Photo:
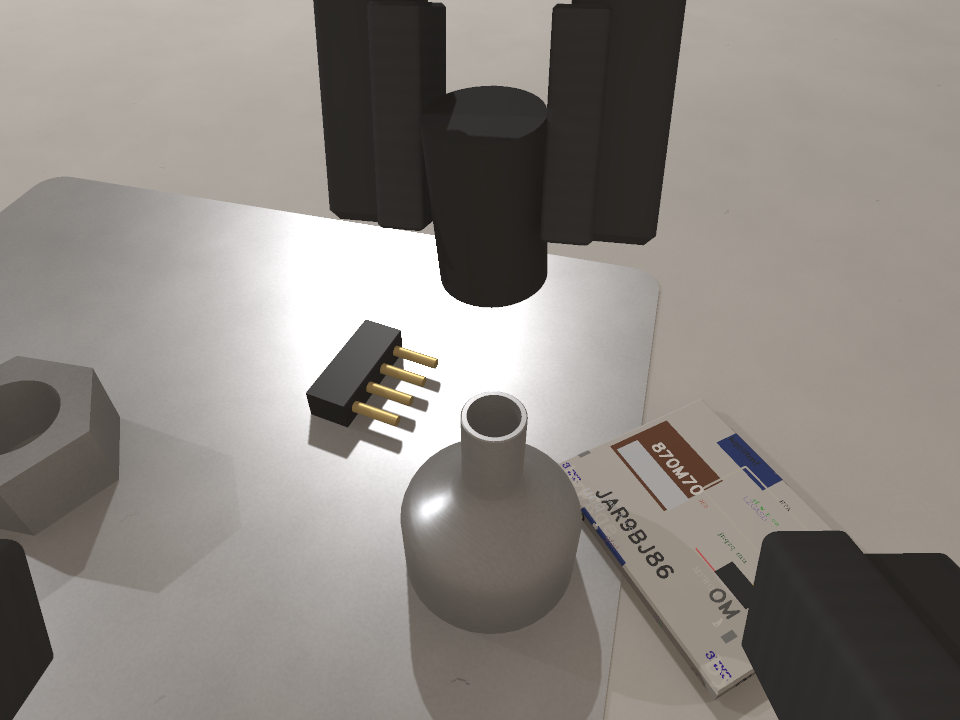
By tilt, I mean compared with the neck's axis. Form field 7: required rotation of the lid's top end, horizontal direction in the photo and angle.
Right, 4.2°
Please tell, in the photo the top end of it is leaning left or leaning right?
left
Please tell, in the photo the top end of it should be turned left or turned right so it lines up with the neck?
right
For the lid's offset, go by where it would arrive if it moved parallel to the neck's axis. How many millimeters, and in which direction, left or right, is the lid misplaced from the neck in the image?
0.7 mm, left
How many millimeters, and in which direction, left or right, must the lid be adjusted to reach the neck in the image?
0.7 mm, right
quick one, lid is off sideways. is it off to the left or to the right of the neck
to the left
